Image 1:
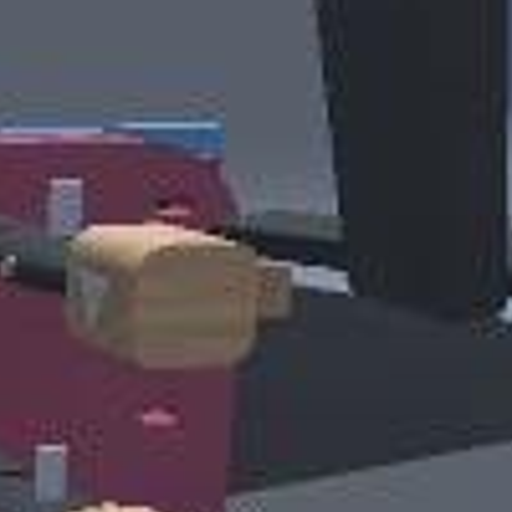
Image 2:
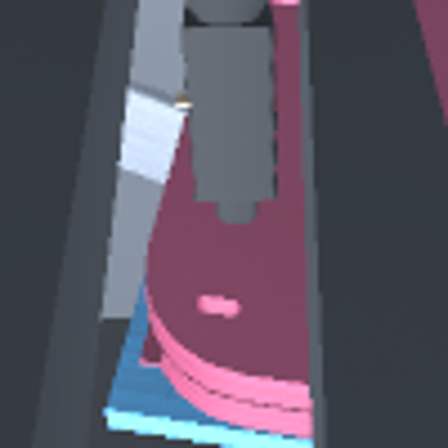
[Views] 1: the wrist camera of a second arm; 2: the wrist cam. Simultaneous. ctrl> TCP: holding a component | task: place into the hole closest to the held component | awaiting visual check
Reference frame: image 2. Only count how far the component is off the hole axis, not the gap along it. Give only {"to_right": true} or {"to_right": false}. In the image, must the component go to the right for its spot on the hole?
{"to_right": false}
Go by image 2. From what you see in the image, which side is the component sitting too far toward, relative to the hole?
The right
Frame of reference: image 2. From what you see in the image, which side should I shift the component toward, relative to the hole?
The left
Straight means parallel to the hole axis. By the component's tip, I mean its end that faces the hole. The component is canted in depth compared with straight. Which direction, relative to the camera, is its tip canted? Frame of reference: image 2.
Away from the camera
